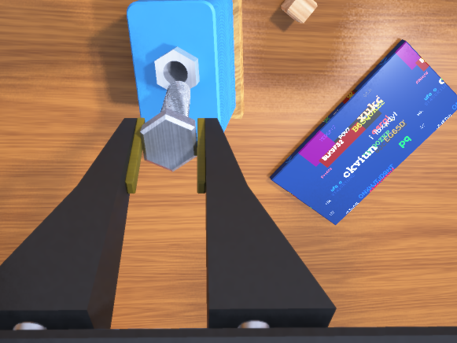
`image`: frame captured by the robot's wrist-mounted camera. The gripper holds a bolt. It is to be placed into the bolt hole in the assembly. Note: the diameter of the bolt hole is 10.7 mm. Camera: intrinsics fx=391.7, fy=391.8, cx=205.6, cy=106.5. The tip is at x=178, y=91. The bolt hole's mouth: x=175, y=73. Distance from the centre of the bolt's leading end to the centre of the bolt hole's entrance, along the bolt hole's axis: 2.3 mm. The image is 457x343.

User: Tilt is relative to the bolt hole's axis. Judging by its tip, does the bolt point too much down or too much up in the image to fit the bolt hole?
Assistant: down
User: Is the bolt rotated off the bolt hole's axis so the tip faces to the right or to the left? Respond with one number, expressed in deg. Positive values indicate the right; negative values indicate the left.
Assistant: -15
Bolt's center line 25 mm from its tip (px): x=175, y=111
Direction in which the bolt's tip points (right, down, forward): [-0.01, -0.32, 0.95]
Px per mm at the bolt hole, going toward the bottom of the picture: 2.3
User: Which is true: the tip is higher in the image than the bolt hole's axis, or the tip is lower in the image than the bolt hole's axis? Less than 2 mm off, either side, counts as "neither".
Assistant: Lower
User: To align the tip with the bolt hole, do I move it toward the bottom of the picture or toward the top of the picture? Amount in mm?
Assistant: 7 mm up
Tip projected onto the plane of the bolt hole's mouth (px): x=180, y=89
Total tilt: 16 deg
